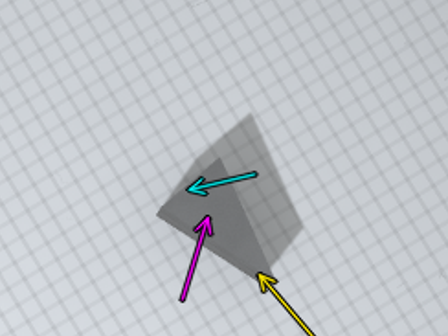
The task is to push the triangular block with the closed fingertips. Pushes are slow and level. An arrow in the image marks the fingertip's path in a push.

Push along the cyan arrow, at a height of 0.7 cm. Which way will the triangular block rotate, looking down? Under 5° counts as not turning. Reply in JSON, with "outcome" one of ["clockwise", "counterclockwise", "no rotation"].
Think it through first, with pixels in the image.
The push goes from (255, 174) to (189, 189).
In the image, it goes mostly left.
The center of mass is at (213, 219). Projected to the push's height, it's at (209, 221).
The push's line passes above the center of mass.
Pushing left, above the center of mass, turns it counterclockwise.
Answer: {"outcome": "counterclockwise"}
